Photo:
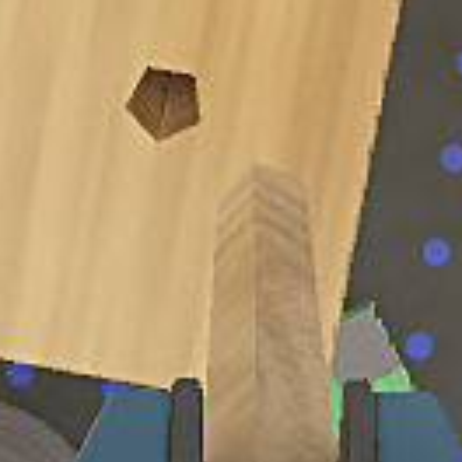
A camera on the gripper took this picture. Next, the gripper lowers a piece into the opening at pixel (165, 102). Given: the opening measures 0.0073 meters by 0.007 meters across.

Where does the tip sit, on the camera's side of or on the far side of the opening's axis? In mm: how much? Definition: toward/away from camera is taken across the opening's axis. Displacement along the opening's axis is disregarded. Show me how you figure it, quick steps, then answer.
Tip at (264, 206), opening at (165, 102)
Gap along the axis ≈ 20.6 mm
Pushed straight in, it lands at (261, 120)
Its miss has a component of 9.2 px away from the camera
Scale that way ≈ 10.51 px/mm
Offset = 9.2 / 10.51 = 0.9 mm
=> far side, 0.9 mm
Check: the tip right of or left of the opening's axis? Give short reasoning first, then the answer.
Tip at (264, 206), opening at (165, 102)
Gap along the axis ≈ 20.6 mm
Pushed straight in, it lands at (261, 120)
Its miss has a component of 97.6 px right
Scale that way ≈ 10.7 px/mm
Offset = 97.6 / 10.7 = 9.1 mm
=> right
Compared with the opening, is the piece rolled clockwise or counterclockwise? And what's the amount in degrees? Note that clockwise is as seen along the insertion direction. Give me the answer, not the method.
clockwise, 13 degrees
